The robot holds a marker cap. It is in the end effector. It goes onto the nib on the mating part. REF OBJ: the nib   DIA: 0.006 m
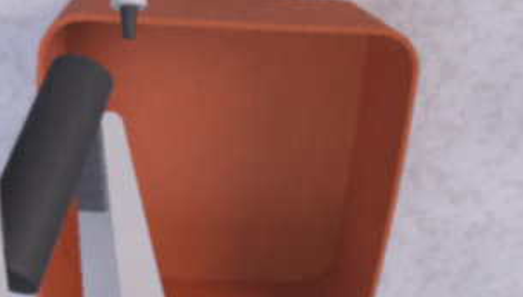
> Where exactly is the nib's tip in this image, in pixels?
(128, 38)
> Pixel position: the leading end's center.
(82, 75)
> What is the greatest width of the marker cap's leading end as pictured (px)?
67 px
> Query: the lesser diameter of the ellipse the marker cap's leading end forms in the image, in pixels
38 px
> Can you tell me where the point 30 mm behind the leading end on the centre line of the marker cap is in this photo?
(15, 238)
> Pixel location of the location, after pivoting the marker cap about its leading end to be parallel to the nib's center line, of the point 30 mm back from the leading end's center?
(79, 261)
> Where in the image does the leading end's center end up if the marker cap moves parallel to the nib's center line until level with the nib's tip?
(82, 43)
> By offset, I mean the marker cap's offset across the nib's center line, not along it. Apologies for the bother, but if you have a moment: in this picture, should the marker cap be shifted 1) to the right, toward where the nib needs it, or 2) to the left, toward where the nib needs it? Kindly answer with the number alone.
1
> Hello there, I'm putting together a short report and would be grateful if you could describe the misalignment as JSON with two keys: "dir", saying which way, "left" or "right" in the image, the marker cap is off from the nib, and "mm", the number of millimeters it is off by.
{"dir": "left", "mm": 7.4}
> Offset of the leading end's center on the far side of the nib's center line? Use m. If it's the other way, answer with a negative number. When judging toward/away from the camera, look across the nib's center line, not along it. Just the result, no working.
+0.0042
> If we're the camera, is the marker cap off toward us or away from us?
away from us
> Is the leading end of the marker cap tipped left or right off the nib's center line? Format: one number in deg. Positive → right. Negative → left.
+16
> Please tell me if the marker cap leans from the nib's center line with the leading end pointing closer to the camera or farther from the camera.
farther
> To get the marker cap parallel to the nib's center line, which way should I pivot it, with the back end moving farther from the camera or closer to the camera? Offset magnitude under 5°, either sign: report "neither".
farther
